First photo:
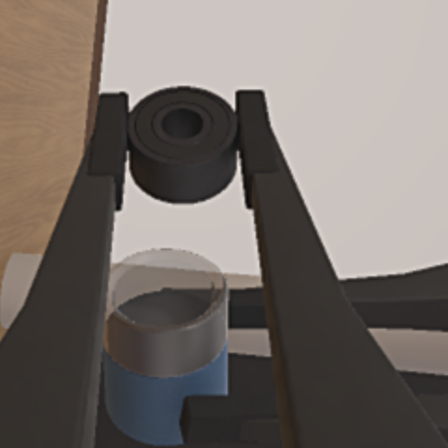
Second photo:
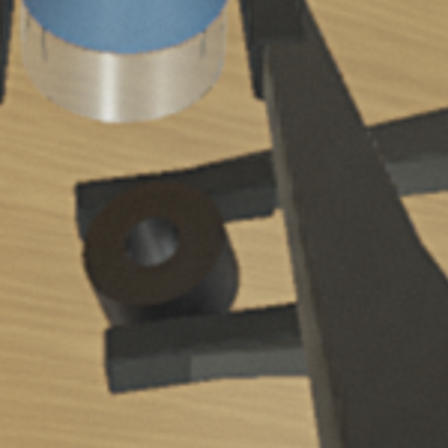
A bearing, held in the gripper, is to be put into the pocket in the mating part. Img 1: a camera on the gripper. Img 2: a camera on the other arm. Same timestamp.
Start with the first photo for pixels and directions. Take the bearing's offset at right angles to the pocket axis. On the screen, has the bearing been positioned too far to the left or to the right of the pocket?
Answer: It has been positioned too far to the right.
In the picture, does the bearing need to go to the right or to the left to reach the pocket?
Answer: It needs to go to the left.
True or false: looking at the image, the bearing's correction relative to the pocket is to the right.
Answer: False
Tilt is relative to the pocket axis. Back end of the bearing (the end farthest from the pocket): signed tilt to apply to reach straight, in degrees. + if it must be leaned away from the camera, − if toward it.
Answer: 16°
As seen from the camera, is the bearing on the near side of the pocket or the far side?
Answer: near
